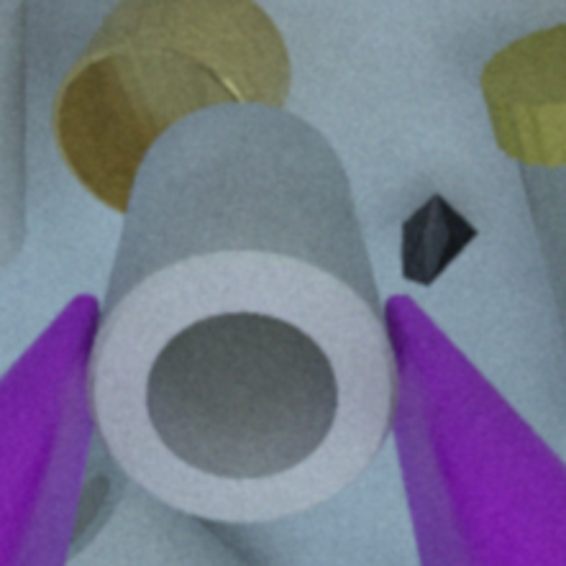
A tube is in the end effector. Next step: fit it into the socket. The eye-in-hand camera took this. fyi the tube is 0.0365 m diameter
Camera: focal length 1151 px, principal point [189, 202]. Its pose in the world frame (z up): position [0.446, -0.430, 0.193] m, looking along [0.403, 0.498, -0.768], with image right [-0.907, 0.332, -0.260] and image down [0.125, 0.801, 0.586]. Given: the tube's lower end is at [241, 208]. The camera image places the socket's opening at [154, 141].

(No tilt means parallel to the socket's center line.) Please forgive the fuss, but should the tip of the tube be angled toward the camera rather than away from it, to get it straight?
Yes

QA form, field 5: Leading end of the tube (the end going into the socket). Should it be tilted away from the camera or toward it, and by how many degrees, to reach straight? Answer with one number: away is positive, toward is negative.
-20°

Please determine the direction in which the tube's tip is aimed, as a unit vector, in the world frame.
[0.29, 0.19, -0.94]

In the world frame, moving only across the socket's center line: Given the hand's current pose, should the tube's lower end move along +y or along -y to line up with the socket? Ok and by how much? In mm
-y, 5 mm

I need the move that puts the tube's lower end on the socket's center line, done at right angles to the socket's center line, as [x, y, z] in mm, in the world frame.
[19.4, -5.5, 0.0]

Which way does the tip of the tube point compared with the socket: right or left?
Left

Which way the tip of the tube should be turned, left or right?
It should be turned to the right.

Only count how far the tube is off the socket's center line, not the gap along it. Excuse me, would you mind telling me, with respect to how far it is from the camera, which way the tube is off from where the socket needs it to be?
Too near the camera

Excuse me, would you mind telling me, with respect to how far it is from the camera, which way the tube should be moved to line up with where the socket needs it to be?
Farther from the camera

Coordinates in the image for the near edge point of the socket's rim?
[186, 63]

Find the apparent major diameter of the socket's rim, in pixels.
203 px

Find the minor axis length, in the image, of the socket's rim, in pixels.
160 px

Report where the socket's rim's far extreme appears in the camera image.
[125, 212]

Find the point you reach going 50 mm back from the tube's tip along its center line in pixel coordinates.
[241, 353]

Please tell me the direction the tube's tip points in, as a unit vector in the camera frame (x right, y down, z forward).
[0.04, -0.36, 0.93]

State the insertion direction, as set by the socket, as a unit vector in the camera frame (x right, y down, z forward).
[0.26, -0.59, 0.77]

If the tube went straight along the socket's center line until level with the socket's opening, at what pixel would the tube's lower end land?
[262, 151]
